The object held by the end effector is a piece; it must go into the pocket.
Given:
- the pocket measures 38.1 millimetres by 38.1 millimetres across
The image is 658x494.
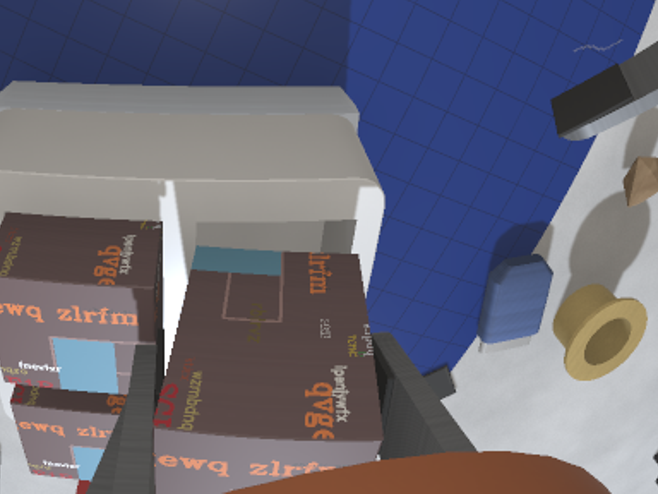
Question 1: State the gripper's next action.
Tilt the piece's back end 6 degrees right and 4 degrees to the far side, pivoting on its leading end. Move the piece 0.9 mm right and 3.4 mm to the near side. Then push it straight in.
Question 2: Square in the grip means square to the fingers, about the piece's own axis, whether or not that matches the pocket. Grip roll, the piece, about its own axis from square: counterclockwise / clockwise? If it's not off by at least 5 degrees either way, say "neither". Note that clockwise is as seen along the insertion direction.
neither
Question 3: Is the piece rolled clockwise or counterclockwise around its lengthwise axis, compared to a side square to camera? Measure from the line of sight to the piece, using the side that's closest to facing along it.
clockwise
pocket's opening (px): (271, 281)
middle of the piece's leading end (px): (271, 309)
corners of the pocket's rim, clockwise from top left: (196, 221), (357, 219), (335, 329), (193, 332)
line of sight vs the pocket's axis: 42 degrees
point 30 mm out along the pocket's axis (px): (282, 371)
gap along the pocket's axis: 6.9 mm
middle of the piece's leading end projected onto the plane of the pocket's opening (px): (269, 291)
